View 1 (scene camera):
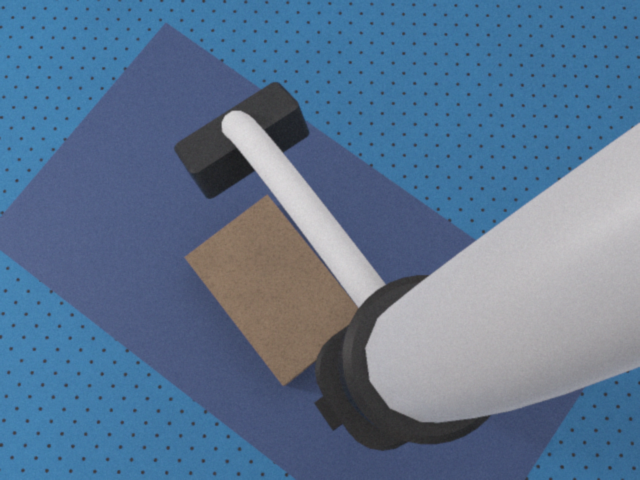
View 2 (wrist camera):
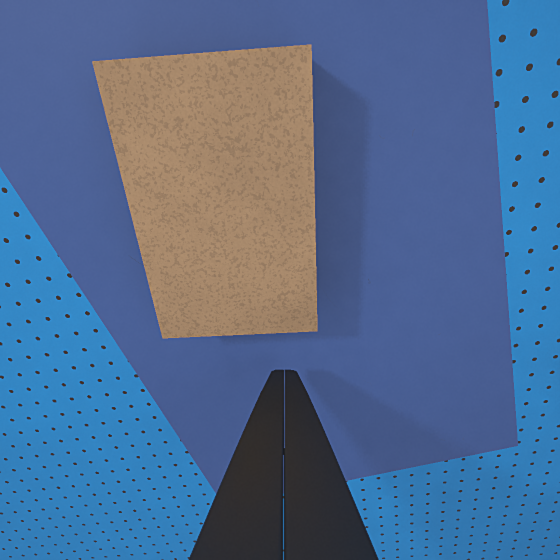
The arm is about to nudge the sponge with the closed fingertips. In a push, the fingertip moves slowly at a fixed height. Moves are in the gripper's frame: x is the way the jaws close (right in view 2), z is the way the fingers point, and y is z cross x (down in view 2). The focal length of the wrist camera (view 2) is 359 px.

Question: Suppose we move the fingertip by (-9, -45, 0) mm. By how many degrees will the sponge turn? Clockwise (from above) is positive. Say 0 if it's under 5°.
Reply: 0

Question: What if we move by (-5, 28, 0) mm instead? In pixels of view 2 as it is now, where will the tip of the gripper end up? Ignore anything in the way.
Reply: (275, 413)

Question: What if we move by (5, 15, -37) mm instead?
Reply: (294, 458)
